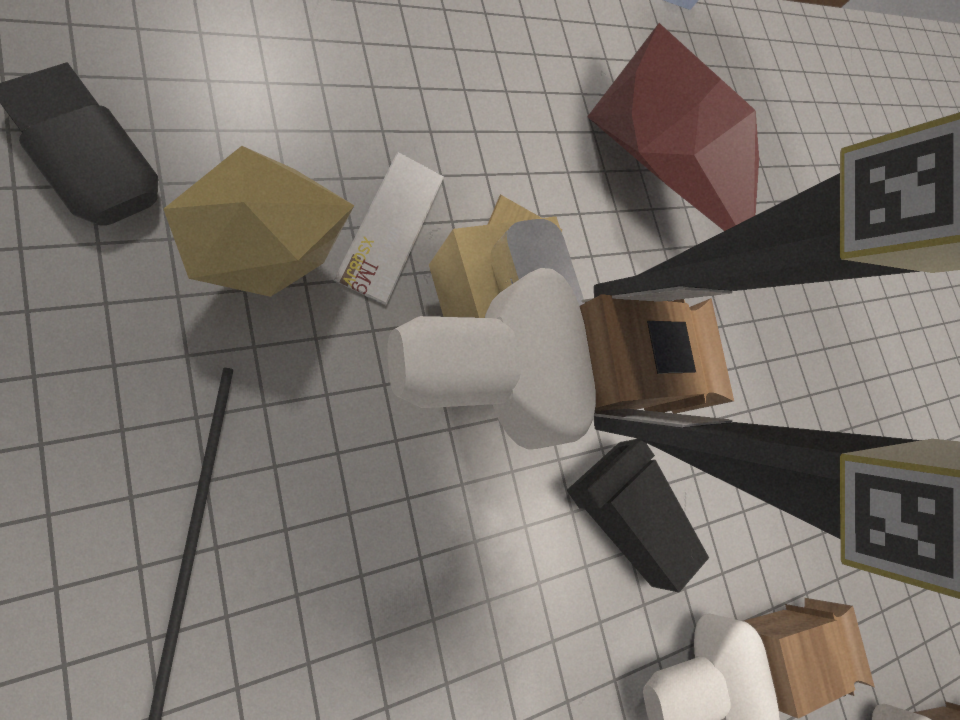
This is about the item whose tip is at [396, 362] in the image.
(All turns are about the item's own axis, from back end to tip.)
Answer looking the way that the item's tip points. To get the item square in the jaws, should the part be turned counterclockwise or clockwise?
counterclockwise
